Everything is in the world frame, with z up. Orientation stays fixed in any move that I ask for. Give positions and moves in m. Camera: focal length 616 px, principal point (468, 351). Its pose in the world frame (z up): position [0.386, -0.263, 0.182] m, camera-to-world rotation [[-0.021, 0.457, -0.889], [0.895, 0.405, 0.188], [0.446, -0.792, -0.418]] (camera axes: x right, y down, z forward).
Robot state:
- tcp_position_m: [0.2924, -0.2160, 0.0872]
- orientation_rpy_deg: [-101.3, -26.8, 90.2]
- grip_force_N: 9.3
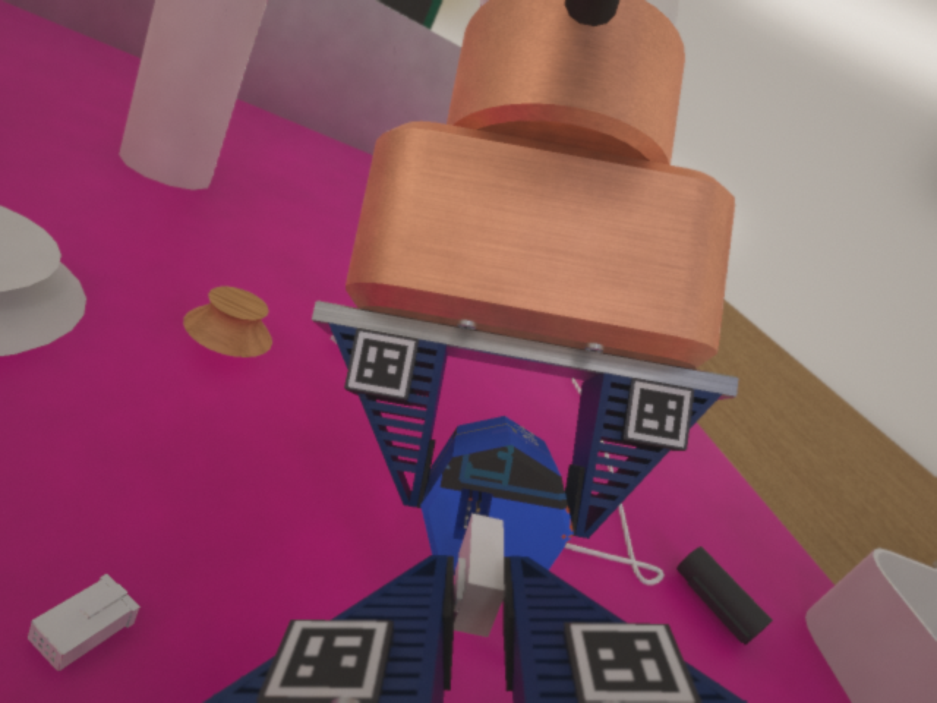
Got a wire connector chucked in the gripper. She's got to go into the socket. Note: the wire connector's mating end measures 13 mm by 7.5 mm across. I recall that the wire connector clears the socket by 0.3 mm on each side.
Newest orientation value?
[-101.3, -26.8, 90.2]
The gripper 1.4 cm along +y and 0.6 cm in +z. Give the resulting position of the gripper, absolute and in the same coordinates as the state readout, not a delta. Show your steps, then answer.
Now at [0.2924, -0.2160, 0.0872]
Move by [0.0000, 0.0140, 0.0060]
x: 0.2924 + 0.0000 = 0.2924
y: -0.2160 + 0.0140 = -0.2020
z: 0.0872 + 0.0060 = 0.0932
=> [0.2924, -0.2020, 0.0932]
